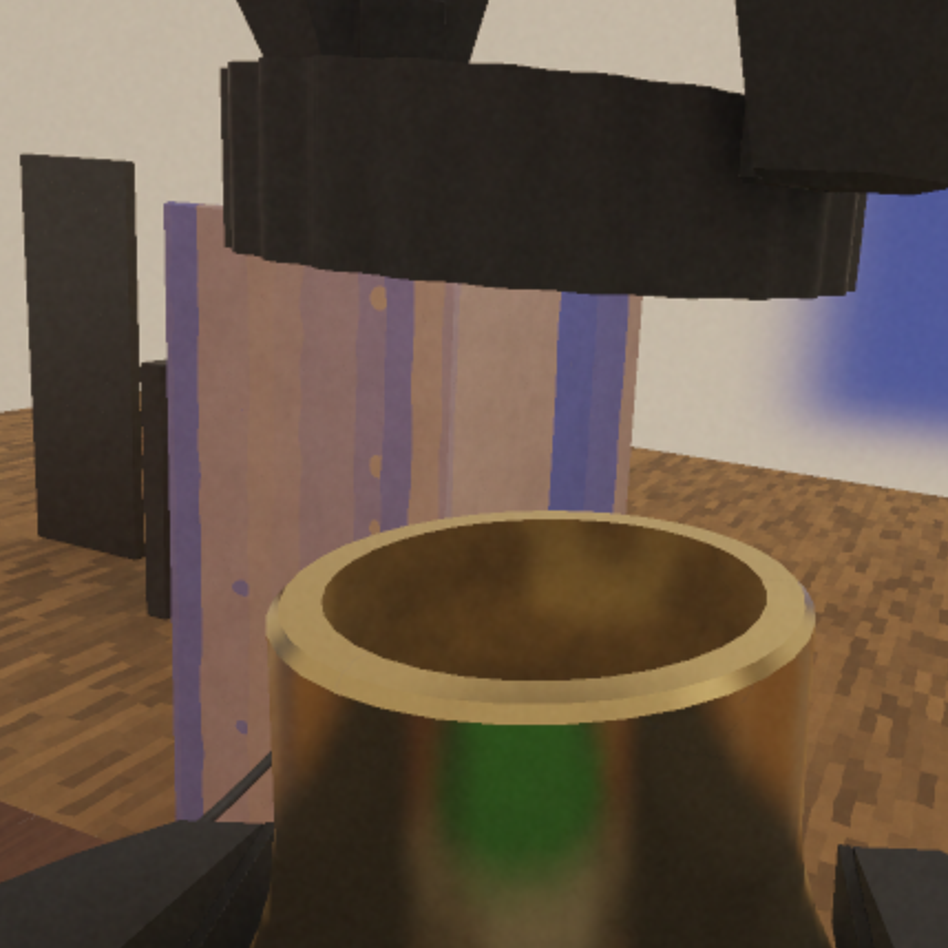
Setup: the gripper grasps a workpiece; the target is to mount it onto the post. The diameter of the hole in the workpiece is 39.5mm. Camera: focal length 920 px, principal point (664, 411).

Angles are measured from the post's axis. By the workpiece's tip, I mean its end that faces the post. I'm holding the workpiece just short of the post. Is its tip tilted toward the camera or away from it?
Away from the camera.
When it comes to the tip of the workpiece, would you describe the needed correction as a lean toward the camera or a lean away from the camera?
Toward
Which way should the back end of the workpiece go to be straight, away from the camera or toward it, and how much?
Away from the camera, 3 degrees.
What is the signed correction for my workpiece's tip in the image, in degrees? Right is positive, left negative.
2°
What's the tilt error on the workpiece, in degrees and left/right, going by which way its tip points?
2° left
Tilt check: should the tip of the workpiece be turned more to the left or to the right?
right
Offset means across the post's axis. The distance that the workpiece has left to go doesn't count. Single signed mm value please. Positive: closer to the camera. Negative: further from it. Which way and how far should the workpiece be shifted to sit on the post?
6.0
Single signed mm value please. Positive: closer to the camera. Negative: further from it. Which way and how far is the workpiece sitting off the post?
-6.0
